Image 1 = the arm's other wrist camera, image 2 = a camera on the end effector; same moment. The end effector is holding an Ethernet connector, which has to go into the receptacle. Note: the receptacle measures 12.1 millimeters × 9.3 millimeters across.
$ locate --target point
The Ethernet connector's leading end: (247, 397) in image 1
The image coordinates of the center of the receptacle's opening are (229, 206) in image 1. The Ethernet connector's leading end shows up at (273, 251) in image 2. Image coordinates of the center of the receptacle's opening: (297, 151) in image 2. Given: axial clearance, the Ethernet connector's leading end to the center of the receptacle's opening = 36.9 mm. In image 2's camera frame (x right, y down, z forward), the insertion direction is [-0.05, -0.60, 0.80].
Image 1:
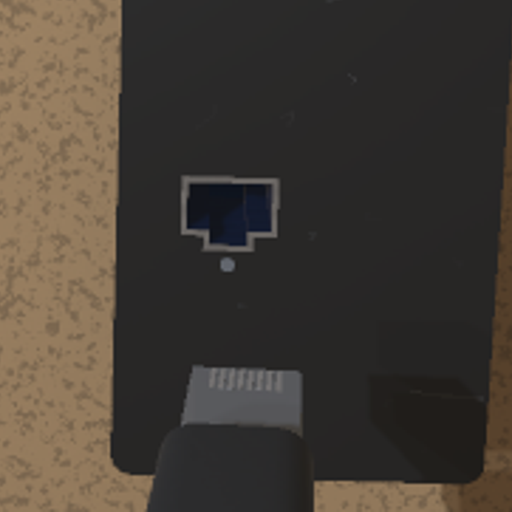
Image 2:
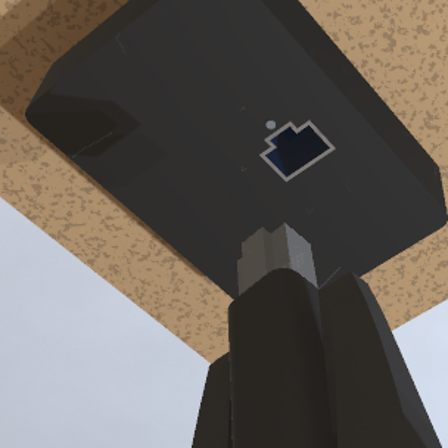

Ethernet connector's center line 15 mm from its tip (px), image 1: (237, 493)
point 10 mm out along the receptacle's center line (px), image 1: (231, 242)
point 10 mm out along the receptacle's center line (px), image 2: (295, 177)
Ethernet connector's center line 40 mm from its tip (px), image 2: (292, 420)
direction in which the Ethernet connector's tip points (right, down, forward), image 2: [-0.17, -0.58, 0.79]
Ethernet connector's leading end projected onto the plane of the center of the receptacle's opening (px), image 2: (283, 143)
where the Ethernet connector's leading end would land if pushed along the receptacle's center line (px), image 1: (236, 229)
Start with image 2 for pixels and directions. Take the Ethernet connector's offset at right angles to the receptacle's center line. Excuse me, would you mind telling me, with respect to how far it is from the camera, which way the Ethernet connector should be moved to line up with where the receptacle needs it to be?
Farther from the camera
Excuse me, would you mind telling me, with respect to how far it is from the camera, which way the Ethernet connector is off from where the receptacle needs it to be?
Too near the camera
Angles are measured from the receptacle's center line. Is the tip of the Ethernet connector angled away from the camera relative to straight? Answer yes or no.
yes
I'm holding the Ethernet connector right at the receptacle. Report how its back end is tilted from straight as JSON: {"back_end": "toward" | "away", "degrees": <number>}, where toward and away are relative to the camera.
{"back_end": "toward", "degrees": 2}
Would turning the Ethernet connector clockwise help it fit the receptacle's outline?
Yes.
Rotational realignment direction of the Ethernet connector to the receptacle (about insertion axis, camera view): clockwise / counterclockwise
clockwise
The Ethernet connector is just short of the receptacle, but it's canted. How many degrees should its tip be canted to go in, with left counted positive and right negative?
-7°
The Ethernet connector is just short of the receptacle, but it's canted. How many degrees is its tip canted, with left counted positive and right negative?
+7°
